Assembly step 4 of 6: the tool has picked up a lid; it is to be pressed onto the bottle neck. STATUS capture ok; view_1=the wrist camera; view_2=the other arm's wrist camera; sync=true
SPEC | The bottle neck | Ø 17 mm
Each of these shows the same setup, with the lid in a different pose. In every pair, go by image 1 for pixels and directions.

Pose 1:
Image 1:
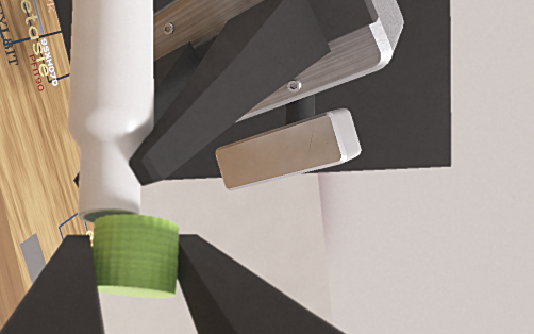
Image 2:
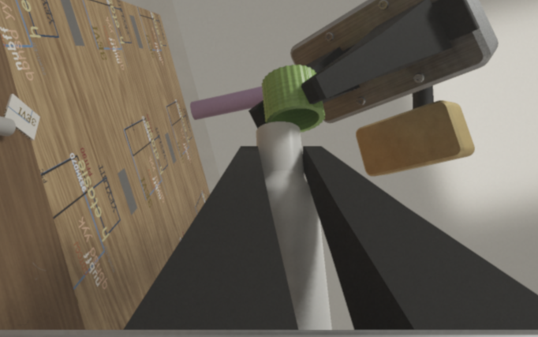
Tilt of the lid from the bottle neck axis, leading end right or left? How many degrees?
3 degrees right
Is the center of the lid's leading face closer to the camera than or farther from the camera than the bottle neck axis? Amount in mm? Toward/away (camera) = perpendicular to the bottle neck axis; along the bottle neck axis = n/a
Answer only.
1 mm closer
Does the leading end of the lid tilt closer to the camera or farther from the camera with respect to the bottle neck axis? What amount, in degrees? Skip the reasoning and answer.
0 degrees

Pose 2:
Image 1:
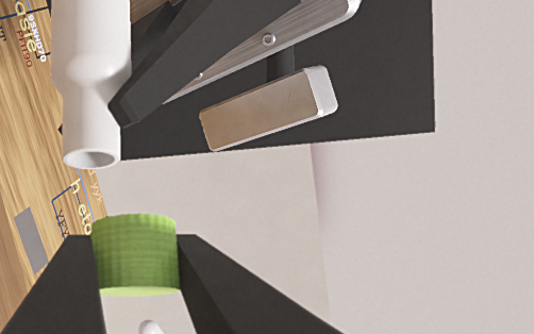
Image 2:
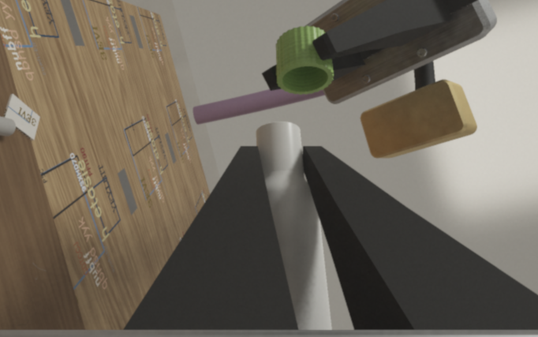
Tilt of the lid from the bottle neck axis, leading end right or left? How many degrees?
1 degree left
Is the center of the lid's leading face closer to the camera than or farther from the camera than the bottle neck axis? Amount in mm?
5 mm closer
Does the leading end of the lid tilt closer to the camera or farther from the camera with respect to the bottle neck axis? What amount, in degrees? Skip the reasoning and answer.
2 degrees farther

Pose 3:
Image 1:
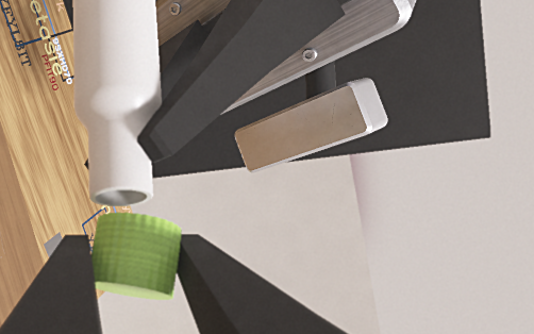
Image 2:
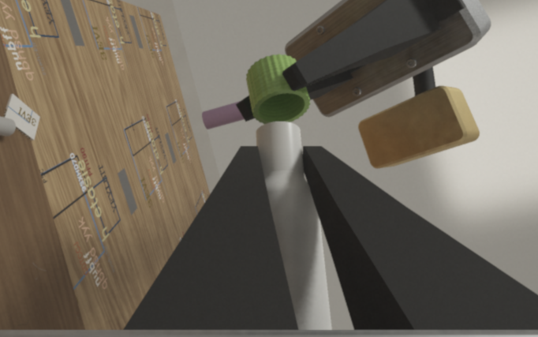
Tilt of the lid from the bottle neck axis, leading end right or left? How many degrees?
11 degrees right
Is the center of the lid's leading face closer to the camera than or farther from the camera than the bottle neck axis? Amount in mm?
2 mm farther
